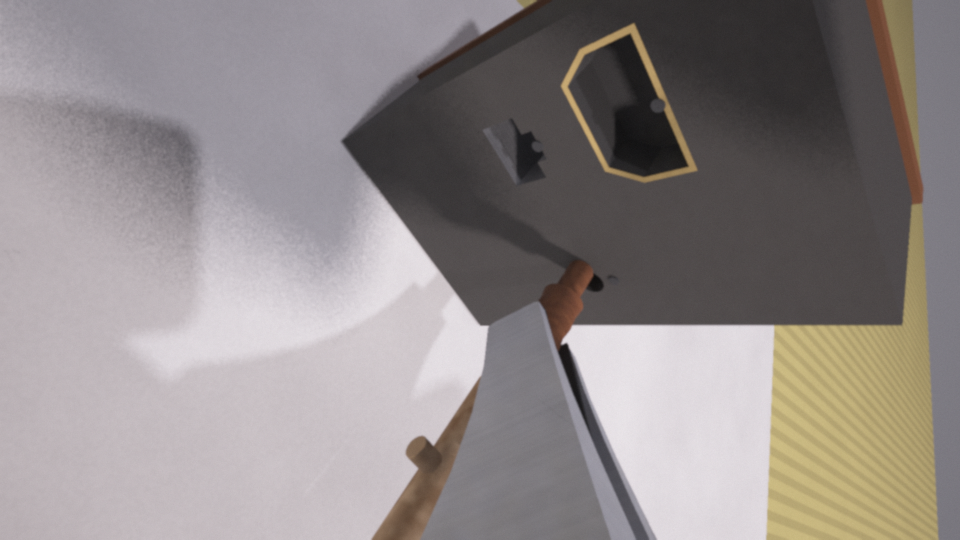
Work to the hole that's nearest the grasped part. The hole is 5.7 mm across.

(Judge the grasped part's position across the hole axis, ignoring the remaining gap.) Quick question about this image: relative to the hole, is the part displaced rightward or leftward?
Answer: It's displaced leftward.
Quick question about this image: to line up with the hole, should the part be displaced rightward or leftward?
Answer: It should be displaced rightward.
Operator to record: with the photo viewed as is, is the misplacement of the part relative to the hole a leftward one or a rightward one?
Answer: Leftward
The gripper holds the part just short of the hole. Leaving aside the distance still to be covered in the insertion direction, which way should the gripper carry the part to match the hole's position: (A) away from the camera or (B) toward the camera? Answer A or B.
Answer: A
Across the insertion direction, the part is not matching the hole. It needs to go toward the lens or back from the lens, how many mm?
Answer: Back from the lens, 2.2 mm.
